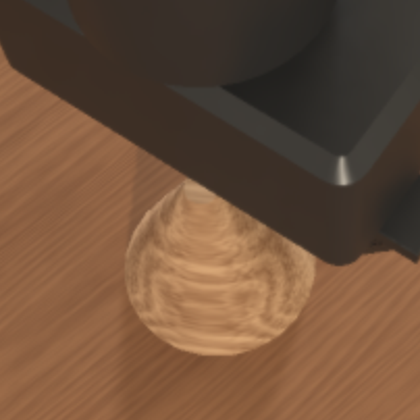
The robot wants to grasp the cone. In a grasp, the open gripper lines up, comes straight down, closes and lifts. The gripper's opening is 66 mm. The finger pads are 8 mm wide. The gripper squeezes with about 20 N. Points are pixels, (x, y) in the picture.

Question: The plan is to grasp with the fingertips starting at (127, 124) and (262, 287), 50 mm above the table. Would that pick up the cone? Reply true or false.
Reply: true
